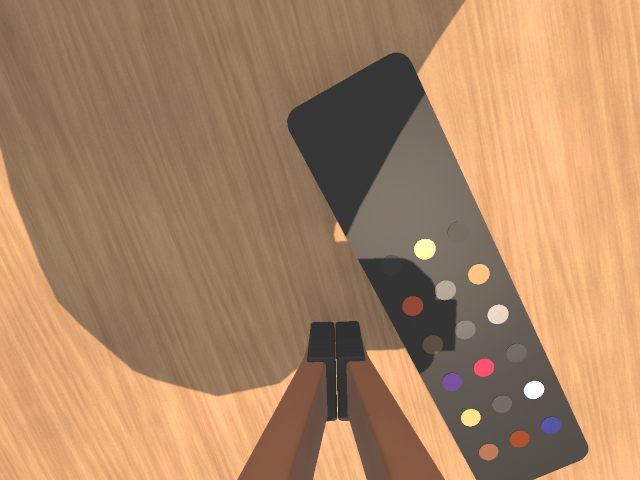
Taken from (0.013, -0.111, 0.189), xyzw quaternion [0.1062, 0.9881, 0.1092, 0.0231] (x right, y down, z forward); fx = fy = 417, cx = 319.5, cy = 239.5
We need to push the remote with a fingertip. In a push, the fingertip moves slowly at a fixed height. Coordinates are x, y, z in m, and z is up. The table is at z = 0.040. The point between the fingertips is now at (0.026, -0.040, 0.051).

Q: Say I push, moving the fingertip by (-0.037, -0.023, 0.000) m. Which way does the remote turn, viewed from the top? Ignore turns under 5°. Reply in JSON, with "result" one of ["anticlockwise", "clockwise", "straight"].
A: {"result": "clockwise"}

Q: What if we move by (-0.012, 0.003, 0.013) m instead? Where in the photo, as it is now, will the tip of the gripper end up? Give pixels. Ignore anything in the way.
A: (372, 367)

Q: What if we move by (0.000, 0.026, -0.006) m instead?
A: (349, 402)
